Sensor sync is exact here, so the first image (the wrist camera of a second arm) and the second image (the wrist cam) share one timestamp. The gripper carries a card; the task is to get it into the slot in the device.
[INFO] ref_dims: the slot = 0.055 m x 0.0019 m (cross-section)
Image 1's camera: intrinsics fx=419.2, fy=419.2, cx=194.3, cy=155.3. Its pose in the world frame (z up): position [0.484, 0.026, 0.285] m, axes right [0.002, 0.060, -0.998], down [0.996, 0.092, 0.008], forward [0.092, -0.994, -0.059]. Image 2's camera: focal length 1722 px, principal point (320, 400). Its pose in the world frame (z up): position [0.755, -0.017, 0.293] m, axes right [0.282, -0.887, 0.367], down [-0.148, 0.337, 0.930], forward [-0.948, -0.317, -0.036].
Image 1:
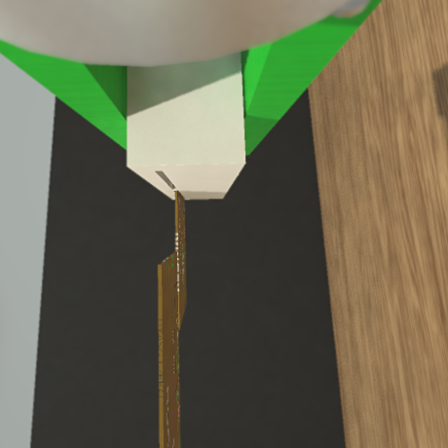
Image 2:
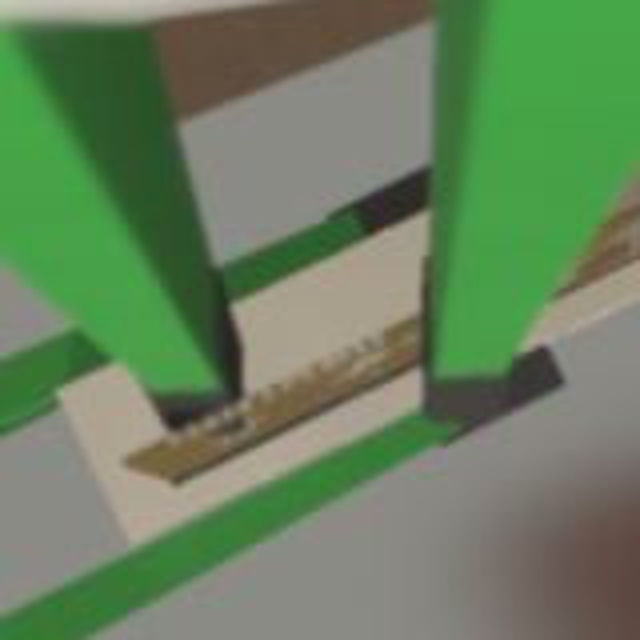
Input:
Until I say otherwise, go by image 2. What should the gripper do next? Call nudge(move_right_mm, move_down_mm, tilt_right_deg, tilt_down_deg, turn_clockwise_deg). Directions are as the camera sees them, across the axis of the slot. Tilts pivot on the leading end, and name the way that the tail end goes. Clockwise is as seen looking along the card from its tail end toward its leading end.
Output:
nudge(0.1, 0.0, 0, 0, 0)

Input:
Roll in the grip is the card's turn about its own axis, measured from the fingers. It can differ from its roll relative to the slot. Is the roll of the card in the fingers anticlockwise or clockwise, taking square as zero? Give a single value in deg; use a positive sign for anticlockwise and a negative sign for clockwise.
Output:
+23.4

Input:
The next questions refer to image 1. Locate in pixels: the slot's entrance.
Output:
(168, 182)

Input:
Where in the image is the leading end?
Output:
(169, 256)

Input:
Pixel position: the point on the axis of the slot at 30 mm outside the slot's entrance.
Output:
(169, 282)

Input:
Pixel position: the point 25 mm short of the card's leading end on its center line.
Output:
(170, 344)

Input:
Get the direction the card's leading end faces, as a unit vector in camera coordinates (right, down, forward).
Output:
[-0.02, -0.99, 0.17]

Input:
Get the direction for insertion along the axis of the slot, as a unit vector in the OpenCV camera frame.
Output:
[-0.02, -0.99, 0.16]

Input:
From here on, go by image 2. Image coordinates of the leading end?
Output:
(340, 393)

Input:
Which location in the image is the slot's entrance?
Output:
(332, 403)

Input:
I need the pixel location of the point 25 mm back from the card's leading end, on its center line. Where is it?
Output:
(351, 380)

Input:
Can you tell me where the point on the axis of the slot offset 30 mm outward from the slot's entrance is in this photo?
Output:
(344, 390)

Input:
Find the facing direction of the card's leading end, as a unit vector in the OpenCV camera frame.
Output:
[-0.04, 0.06, 1.00]

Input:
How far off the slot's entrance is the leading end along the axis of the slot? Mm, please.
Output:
22 mm

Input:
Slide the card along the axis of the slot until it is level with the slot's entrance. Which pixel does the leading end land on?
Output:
(332, 403)

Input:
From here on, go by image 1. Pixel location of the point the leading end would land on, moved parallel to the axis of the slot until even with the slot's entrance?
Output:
(168, 182)
